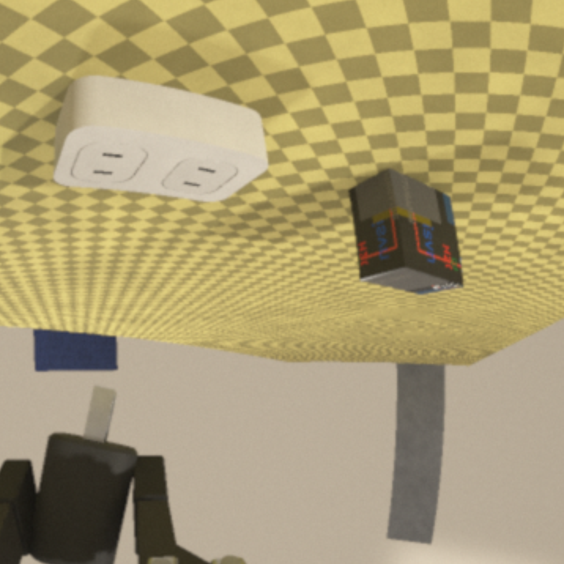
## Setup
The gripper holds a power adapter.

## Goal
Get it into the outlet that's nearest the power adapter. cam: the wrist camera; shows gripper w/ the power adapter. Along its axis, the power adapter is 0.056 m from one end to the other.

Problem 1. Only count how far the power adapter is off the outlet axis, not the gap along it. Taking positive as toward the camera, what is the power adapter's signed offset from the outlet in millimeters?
+2.1 mm

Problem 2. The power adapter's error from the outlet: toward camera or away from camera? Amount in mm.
Toward camera, 2.1 mm.

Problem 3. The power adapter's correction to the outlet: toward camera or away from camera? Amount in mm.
Away from camera, 2.1 mm.

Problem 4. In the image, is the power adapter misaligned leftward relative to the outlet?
Yes

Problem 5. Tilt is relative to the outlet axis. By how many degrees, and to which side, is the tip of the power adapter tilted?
14° to the right

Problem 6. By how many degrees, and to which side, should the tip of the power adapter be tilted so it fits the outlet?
14° to the left

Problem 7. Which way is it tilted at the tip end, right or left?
right

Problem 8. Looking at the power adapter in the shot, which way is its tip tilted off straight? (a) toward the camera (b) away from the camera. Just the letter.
b
